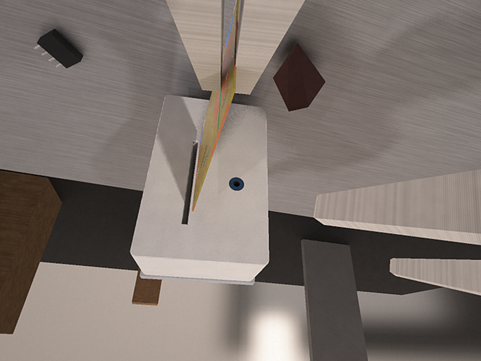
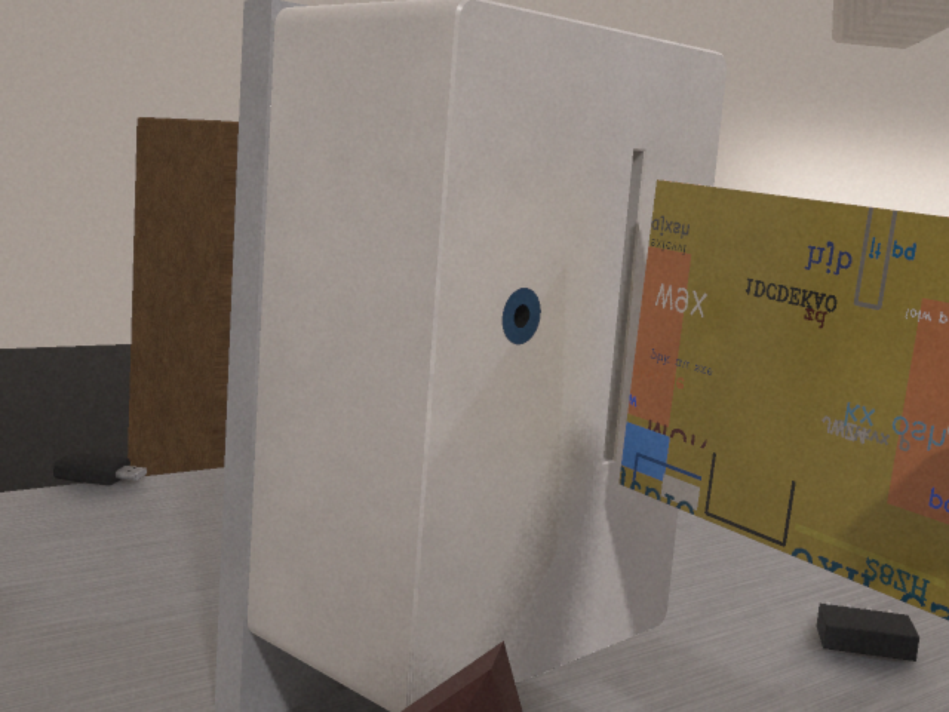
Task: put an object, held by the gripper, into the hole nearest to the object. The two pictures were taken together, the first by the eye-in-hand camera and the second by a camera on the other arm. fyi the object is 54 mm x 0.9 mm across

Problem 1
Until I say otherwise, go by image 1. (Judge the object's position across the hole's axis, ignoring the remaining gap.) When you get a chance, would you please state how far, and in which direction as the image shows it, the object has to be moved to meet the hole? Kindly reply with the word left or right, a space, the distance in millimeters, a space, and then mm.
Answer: left 3.9 mm
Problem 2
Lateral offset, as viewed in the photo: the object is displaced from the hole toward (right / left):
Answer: Right
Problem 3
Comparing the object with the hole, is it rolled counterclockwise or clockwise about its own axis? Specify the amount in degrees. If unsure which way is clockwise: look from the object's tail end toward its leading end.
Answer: 0 degrees
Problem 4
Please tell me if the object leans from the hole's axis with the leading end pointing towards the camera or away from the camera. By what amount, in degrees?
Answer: Towards, 1 degree
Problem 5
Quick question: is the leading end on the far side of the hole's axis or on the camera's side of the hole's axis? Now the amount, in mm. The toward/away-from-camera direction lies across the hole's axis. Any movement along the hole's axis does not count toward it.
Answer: Far side, 3.2 mm
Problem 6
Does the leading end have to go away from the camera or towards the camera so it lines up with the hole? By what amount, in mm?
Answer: Towards, 3.2 mm
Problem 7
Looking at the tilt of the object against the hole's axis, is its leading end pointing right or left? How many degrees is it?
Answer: Left, 7 degrees
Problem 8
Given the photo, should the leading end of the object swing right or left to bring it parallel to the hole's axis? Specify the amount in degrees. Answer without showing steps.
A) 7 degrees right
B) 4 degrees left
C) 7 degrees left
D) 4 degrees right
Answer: A
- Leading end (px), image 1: (197, 169)
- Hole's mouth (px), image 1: (190, 179)
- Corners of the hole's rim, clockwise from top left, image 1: (193, 141), (198, 141), (187, 224), (181, 223)
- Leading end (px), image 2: (638, 335)
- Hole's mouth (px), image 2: (624, 309)
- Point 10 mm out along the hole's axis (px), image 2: (670, 317)
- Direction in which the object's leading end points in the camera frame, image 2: [-0.62, -0.21, 0.76]
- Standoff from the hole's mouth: 6.1 mm
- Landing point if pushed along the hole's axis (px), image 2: (610, 330)
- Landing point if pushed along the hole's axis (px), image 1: (197, 174)
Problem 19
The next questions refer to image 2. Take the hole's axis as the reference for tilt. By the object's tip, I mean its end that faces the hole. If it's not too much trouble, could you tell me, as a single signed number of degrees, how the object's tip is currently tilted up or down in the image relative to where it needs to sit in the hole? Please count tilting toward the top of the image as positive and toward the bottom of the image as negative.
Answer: +3°
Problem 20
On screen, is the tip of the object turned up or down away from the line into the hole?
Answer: up
